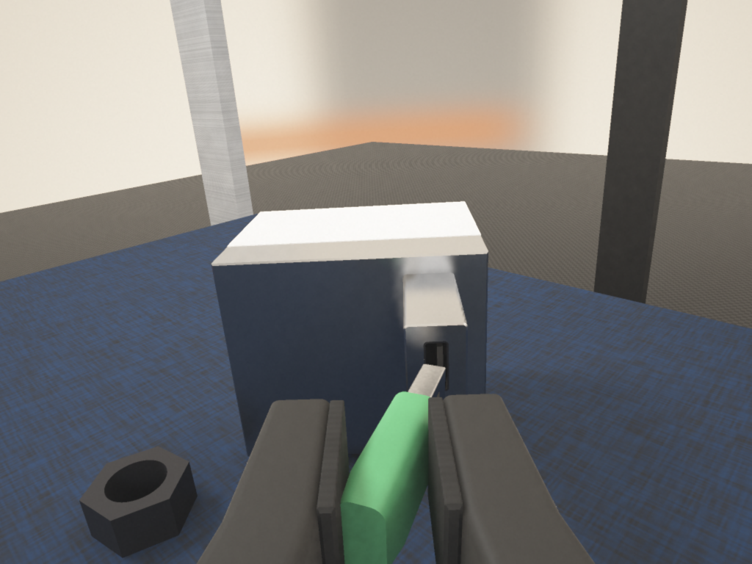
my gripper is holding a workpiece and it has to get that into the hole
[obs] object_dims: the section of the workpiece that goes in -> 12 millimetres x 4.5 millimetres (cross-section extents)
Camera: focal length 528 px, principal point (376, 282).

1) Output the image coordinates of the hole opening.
(436, 366)
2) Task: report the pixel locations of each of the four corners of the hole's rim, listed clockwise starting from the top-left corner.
(425, 343), (446, 342), (447, 389), (426, 390)
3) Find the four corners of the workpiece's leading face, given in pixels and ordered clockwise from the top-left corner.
(423, 363), (445, 366), (444, 418), (422, 414)
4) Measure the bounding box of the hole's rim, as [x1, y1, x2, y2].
[425, 342, 447, 390]
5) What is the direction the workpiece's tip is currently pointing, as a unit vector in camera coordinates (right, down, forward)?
[0.35, -0.35, 0.87]
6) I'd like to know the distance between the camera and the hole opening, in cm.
12.3 cm
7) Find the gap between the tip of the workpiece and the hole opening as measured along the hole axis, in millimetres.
15.7 mm
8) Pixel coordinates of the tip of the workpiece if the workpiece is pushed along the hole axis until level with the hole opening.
(429, 352)
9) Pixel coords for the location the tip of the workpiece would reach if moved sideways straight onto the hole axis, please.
(441, 407)
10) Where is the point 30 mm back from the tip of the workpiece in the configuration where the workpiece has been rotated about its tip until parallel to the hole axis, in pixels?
(446, 508)
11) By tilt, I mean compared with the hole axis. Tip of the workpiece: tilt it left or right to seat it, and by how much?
Left by 18°
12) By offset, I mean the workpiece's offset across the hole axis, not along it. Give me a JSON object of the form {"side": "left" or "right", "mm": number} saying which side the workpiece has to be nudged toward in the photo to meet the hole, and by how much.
{"side": "right", "mm": 1.1}
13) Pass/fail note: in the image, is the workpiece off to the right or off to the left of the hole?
Off to the left
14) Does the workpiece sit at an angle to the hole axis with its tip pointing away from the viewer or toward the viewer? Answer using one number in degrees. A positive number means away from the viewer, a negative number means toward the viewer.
3
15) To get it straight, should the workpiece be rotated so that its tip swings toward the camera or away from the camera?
Toward the camera
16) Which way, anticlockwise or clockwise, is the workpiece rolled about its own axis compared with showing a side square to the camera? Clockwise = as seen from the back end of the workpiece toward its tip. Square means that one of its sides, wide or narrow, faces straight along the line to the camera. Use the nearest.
anticlockwise
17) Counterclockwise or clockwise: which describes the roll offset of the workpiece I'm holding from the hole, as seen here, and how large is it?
Clockwise, 2°.
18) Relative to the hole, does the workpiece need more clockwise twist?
No.
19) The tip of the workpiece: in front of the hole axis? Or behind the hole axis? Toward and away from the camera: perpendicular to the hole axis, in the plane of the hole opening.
in front
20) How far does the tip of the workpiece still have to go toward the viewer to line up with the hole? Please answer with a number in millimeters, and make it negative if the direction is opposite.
-4.0
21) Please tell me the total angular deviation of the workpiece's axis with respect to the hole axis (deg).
18°
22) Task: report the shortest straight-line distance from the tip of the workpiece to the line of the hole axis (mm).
4.1 mm
